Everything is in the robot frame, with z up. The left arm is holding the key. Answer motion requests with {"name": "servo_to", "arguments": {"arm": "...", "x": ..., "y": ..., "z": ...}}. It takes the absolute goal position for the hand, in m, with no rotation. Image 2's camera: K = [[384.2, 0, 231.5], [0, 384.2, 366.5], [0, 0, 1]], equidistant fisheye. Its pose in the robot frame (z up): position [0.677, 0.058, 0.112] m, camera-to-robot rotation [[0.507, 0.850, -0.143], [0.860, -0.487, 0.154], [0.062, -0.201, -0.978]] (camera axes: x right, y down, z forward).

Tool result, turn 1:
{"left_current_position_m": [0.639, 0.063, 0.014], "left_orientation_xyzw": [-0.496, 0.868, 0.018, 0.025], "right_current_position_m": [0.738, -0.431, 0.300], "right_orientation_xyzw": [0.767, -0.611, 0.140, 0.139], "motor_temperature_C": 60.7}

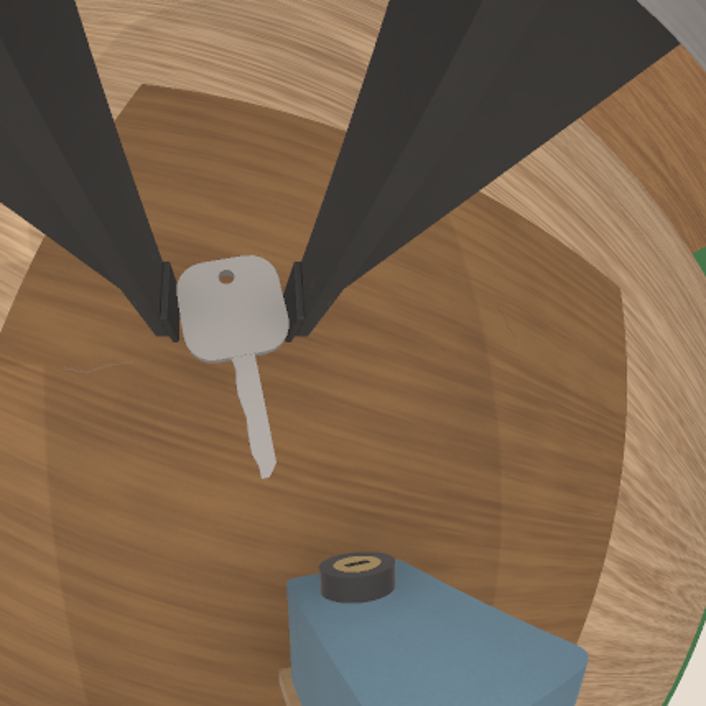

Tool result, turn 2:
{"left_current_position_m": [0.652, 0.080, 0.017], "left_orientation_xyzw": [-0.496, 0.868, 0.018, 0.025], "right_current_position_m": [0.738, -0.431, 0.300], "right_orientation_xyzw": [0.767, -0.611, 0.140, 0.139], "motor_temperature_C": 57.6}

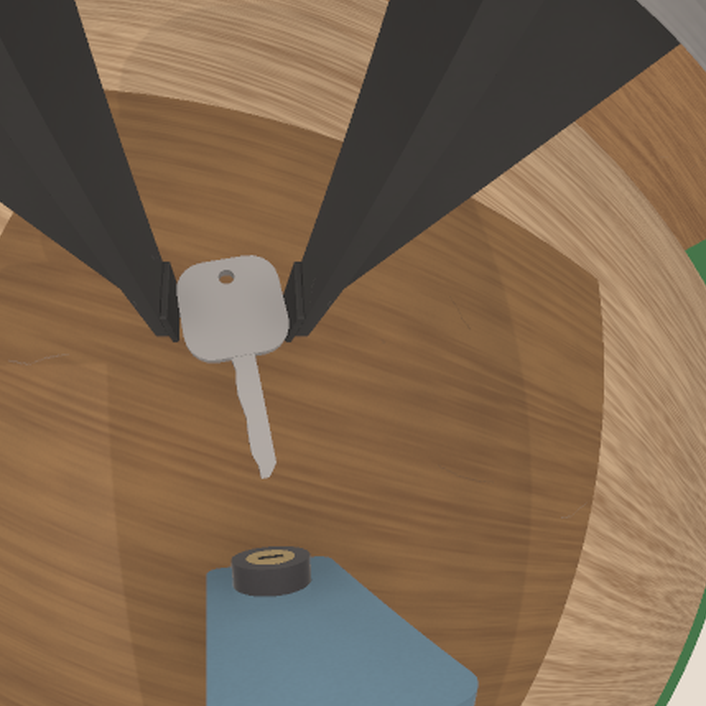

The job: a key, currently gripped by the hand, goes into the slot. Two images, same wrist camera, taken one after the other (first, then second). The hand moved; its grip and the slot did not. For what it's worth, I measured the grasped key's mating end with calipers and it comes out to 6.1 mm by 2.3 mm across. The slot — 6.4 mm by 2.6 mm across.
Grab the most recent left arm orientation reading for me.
[-0.496, 0.868, 0.018, 0.025]
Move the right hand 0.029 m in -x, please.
{"name": "servo_to", "arguments": {"arm": "right", "x": 0.709, "y": -0.431, "z": 0.300}}
